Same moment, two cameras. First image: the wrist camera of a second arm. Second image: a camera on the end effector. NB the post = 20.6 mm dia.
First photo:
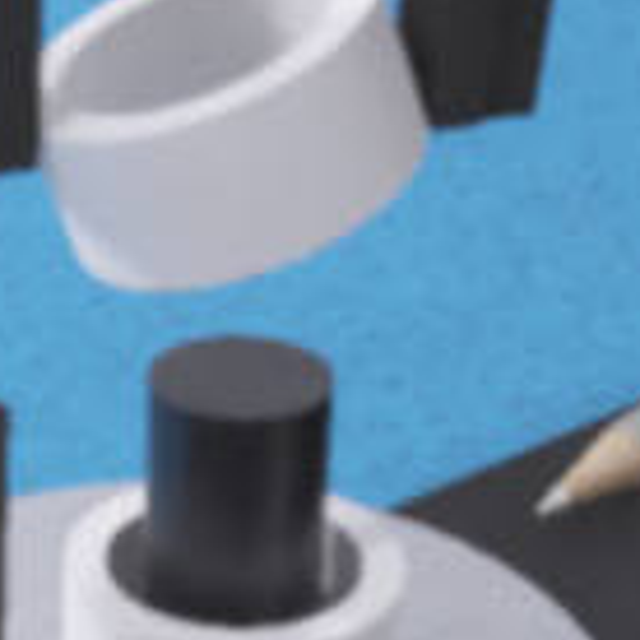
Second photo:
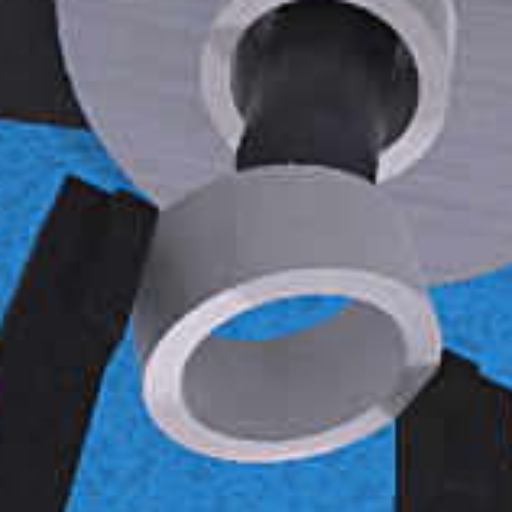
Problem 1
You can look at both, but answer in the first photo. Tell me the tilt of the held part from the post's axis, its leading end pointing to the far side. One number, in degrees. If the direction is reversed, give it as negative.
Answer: 6

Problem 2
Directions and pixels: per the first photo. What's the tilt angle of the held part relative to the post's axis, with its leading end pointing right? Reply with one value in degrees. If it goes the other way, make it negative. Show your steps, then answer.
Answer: Leading end at [248, 186]
10 mm back along its center line: [218, 106]
If it were straight, that would be at [252, 97]
The difference has a component of 33.4 px left
At about 9.64 px/mm, that's 33.4 / 9.64 = 3.5 mm
Its rear end leans asin(3.5 / 10) = 20° that way, so its leading end points right
Answer: 20

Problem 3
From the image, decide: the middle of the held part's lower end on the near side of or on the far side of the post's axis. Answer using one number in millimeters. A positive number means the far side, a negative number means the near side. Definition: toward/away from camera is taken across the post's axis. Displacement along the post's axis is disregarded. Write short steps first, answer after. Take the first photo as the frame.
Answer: The first photo: leading end at [248, 186], post at [240, 375]
The second photo: leading end at [269, 268], post at [305, 170]
Let g be the gap along the axis, d the offset away from the first photo's camera, and s the offset to the right in the first photo
s ≈ 0.1 mm
In the first photo it looks 20.0 mm out along the axis: 0.89 g + 0.45 d = 20.0
In the second photo it looks -2.0 mm across the axis (right is positive): -0.59 d - 0.81 s = -2.0
Solving: g = 20.8 mm, d = 3.3 mm
Answer: 3.3
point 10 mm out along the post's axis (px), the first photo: [243, 291]
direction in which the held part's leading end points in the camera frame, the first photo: [0.38, 0.77, 0.51]
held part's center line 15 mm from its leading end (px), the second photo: [290, 353]
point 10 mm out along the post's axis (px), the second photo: [296, 210]
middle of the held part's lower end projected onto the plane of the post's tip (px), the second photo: [289, 182]
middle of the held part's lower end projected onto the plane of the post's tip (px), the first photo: [241, 361]

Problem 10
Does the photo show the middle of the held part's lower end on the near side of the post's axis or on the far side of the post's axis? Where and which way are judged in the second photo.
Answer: far side

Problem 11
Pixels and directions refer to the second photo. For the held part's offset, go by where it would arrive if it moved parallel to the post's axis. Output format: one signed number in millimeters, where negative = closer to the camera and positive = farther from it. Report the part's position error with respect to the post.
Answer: 2.6
